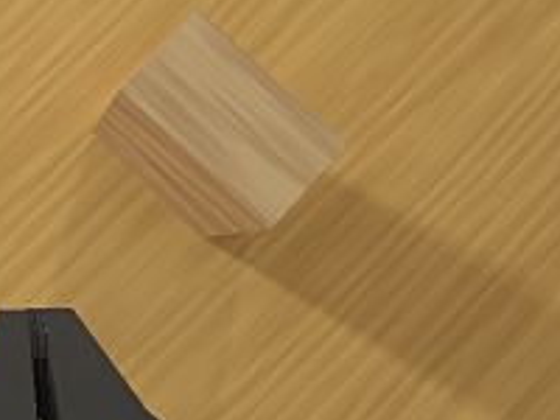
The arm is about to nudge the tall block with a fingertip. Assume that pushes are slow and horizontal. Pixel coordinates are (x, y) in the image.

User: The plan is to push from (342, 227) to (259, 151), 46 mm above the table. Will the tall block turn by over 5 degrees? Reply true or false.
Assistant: true
